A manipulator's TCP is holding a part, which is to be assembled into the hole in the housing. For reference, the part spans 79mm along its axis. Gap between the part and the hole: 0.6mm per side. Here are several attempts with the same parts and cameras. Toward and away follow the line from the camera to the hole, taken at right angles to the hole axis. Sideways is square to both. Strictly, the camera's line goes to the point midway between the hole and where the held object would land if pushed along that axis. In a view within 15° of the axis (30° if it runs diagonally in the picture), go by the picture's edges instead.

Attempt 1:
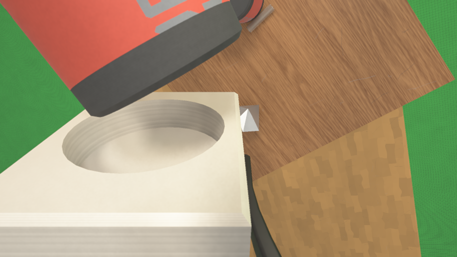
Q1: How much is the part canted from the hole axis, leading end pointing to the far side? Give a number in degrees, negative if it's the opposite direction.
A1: -13
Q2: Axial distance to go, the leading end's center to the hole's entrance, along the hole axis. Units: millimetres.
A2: 23 mm

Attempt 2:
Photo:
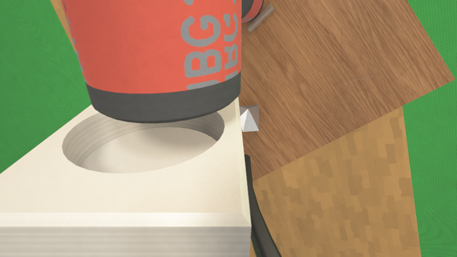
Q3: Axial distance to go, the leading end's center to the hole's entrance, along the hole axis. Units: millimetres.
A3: 11 mm

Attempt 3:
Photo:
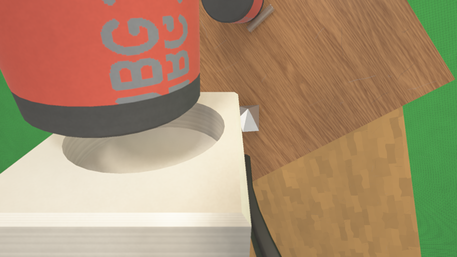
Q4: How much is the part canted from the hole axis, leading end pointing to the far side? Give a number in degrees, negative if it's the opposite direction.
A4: +5
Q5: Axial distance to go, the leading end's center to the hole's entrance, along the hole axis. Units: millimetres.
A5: 14 mm

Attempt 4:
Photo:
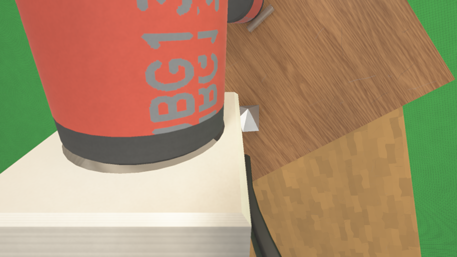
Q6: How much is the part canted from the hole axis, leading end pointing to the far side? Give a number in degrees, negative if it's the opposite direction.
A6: +1
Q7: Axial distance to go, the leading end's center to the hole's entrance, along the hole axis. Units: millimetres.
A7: 1 mm

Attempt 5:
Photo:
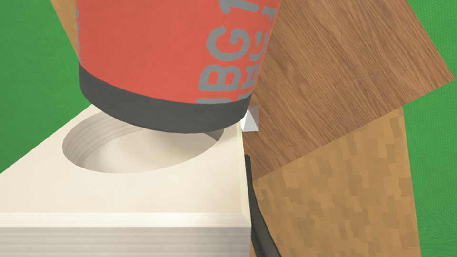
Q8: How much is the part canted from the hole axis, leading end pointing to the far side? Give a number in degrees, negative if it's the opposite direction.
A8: +5
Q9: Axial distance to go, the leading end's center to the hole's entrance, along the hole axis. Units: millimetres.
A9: 14 mm

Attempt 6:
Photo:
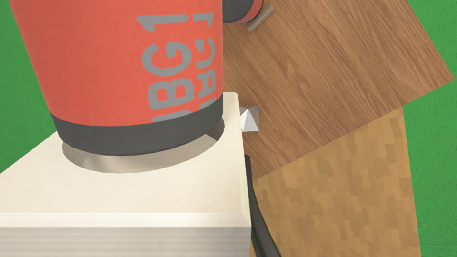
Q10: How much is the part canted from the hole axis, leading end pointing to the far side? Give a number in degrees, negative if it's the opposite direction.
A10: 0
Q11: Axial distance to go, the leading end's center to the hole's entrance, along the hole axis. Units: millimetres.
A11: 5 mm

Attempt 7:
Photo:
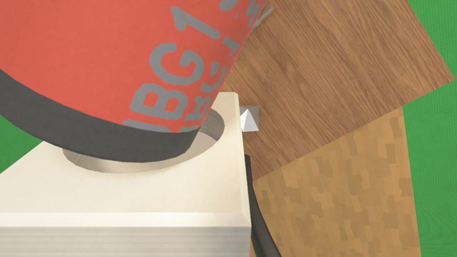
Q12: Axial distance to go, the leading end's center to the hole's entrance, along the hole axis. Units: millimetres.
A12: 15 mm

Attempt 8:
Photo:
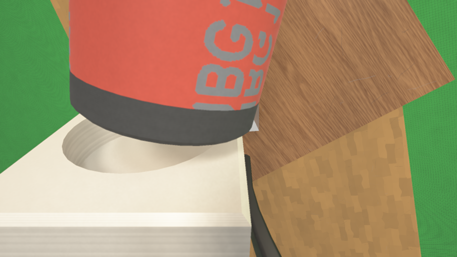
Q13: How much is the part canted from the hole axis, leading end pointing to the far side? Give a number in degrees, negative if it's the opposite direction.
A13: -3
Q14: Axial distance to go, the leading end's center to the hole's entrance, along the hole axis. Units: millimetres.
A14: 12 mm
